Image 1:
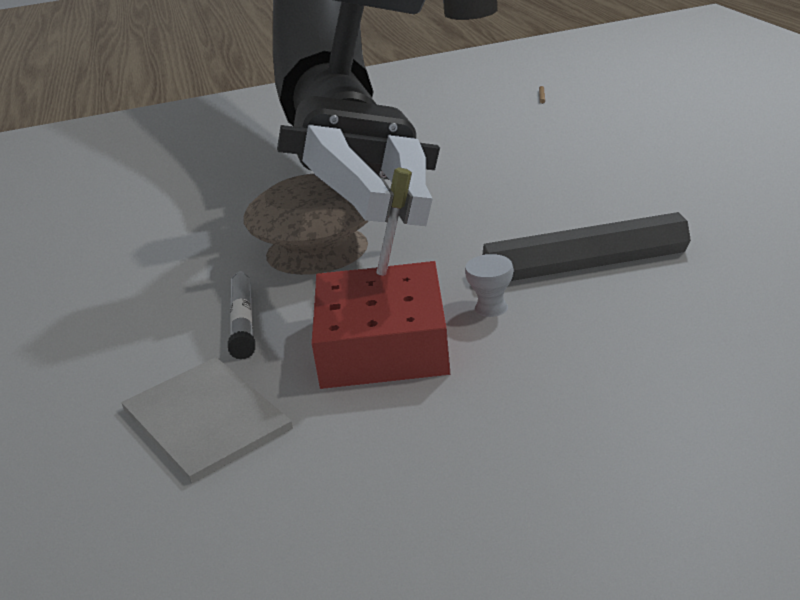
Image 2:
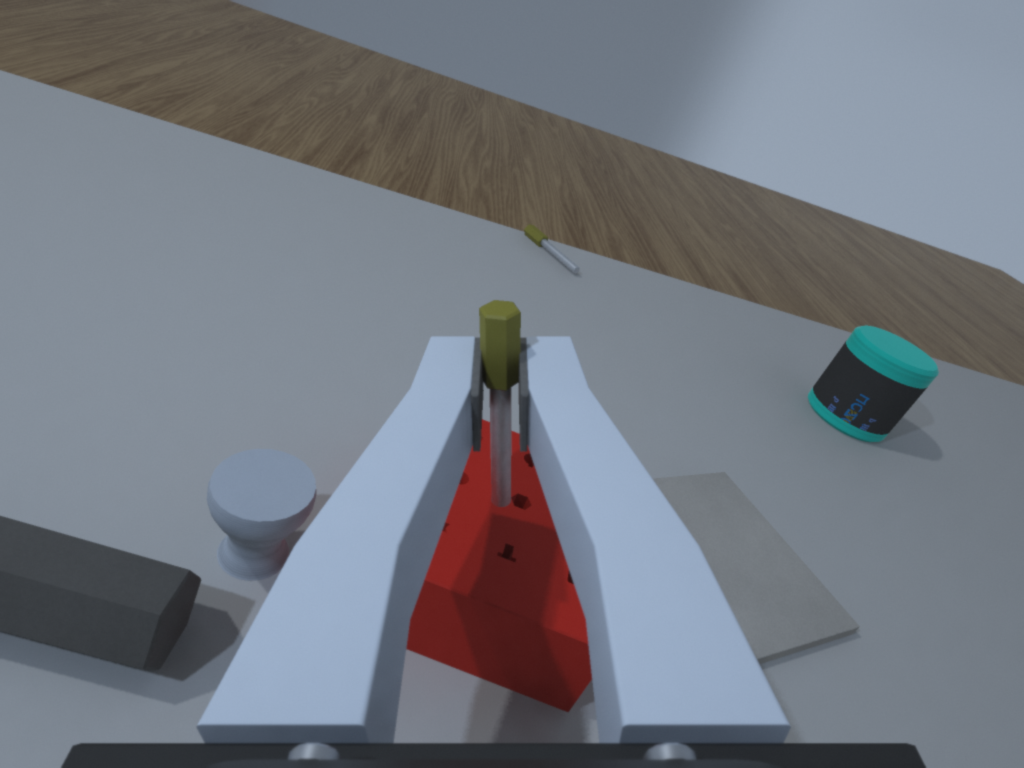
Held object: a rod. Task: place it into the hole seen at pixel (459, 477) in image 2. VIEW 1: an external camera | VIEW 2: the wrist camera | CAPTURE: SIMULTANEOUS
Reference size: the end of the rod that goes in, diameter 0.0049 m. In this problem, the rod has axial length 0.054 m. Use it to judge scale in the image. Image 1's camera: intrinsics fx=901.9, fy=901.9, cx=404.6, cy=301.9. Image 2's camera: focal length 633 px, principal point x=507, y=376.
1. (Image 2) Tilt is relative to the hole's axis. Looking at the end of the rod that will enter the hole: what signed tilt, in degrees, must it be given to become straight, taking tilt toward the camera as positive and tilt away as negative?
5.1°
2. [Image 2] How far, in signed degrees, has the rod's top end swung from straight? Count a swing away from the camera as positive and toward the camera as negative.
-5.1°
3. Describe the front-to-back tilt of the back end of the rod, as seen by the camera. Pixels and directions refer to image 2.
Leaning toward the camera
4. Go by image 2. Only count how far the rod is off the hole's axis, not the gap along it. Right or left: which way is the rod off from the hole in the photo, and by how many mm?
Right, 12.4 mm
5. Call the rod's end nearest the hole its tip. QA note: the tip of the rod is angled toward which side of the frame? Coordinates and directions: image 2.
Right
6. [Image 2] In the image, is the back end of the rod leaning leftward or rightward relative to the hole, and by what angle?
Leftward, 17.5°
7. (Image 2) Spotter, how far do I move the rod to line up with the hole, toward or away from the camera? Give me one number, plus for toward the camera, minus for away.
-12.0 mm
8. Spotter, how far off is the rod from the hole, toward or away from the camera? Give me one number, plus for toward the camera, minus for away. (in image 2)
+12.0 mm
